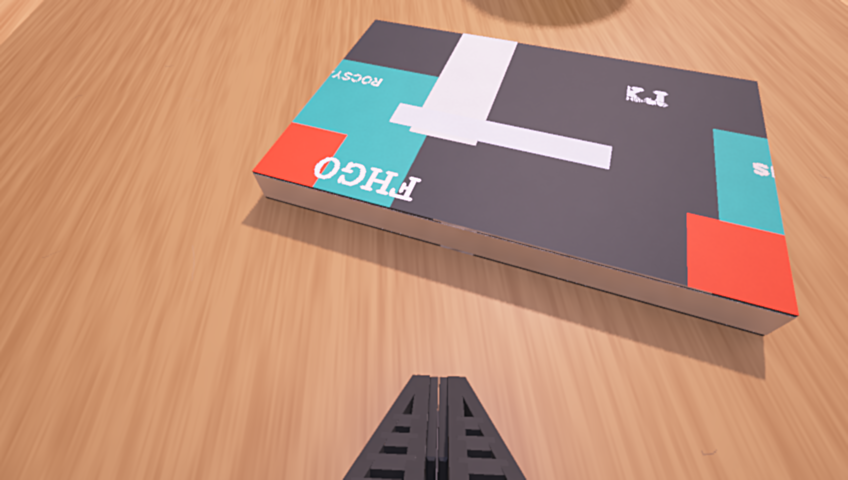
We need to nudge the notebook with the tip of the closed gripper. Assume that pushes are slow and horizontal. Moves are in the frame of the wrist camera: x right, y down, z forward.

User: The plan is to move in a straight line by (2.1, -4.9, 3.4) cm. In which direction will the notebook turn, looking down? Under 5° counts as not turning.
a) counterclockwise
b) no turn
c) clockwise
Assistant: b

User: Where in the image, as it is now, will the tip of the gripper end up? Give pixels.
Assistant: (503, 186)

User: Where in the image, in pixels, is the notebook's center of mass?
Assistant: (519, 137)

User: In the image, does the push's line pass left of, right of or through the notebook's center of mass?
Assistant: Through it

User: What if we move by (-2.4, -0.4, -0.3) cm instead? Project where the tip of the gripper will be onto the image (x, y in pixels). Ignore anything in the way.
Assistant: (325, 375)
